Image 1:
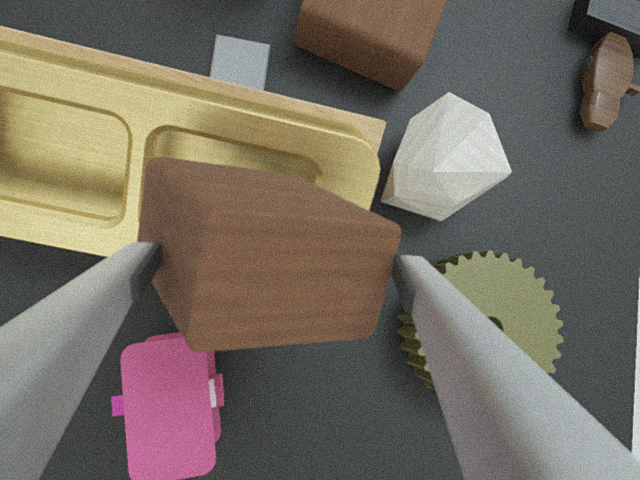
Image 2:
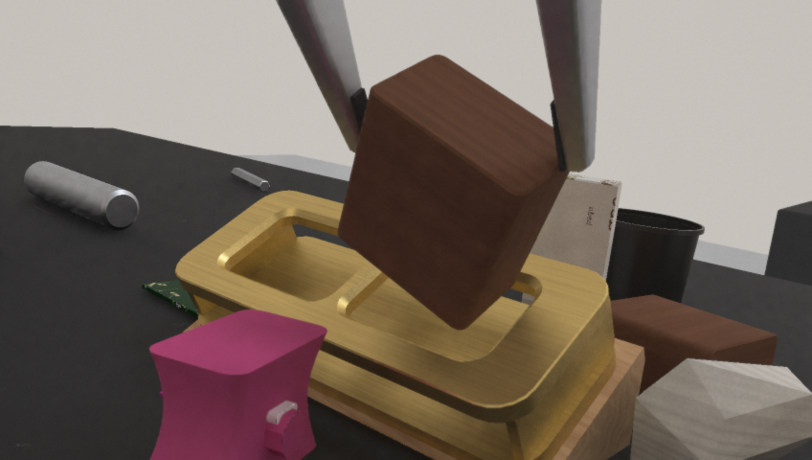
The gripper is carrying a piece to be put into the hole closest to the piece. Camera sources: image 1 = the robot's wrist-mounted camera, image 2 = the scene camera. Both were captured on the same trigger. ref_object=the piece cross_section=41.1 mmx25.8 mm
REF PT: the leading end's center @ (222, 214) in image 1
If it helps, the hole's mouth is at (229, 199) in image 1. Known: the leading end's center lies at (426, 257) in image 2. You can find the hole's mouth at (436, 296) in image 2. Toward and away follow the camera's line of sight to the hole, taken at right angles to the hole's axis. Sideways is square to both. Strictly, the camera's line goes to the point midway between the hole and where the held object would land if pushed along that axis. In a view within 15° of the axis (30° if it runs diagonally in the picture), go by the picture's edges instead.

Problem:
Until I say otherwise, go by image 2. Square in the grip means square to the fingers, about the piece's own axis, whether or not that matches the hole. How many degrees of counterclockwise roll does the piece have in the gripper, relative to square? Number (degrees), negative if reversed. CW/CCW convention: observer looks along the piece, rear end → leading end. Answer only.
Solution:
-10

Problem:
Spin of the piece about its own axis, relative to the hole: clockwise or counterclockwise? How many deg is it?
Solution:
Clockwise, 1°

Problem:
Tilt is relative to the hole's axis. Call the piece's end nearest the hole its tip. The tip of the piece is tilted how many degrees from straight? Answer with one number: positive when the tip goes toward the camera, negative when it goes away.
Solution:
-16°

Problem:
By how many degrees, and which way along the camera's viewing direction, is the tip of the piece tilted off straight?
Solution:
16° away from the camera

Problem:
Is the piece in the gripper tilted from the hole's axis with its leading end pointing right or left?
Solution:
Left

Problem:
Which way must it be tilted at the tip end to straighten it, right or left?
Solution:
right

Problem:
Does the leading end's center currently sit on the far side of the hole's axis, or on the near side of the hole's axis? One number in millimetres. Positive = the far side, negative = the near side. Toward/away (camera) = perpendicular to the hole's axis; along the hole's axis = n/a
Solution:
0.0

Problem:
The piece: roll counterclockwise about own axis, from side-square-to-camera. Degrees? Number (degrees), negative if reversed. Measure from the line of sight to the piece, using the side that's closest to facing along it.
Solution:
-24
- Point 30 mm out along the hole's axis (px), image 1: (211, 240)
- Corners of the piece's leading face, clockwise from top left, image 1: (149, 156), (298, 177), (281, 260), (136, 257)
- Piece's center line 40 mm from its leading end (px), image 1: (293, 273)
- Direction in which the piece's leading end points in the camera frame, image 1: [-0.50, -0.33, 0.80]
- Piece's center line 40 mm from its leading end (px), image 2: (469, 135)
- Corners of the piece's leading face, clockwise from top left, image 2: (335, 234), (397, 192), (515, 281), (458, 333)
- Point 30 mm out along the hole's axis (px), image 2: (410, 200)
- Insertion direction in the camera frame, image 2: [0.22, 0.81, 0.55]
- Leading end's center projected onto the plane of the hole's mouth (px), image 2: (436, 296)
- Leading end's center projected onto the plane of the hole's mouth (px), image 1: (229, 199)

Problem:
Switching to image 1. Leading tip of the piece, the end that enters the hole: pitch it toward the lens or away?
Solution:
Toward the lens

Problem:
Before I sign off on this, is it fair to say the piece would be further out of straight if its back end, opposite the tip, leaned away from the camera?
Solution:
No
